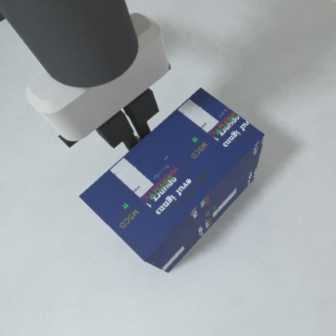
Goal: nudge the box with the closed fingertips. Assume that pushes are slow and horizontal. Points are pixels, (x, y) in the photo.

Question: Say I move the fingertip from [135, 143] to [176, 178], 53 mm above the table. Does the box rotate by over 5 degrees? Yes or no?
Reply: No
